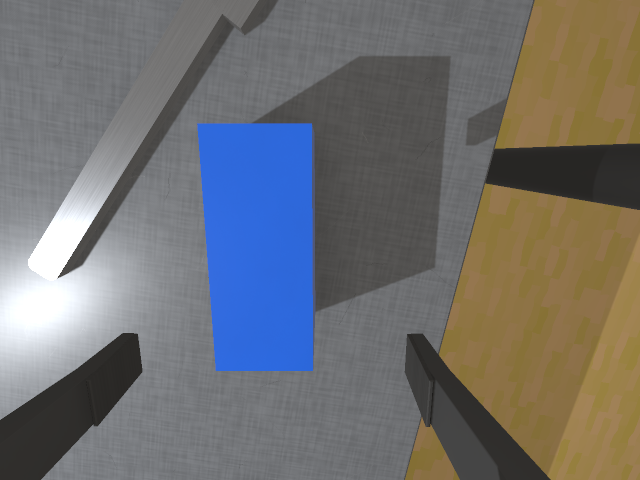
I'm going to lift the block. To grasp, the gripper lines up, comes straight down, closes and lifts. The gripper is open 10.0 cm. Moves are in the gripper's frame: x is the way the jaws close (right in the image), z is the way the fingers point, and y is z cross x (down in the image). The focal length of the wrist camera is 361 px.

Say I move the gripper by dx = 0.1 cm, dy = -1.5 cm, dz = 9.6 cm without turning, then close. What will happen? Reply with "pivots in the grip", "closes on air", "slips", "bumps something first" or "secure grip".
secure grip

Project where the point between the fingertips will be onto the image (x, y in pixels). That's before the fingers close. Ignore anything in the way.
(294, 249)

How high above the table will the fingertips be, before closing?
6.1 cm

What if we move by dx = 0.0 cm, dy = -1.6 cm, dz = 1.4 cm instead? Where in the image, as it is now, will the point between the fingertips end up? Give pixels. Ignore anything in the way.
(276, 298)

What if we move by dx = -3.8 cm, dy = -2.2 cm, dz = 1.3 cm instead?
(181, 284)

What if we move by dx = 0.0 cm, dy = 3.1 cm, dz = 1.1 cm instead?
(278, 404)

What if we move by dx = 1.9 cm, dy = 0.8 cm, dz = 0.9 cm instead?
(323, 360)
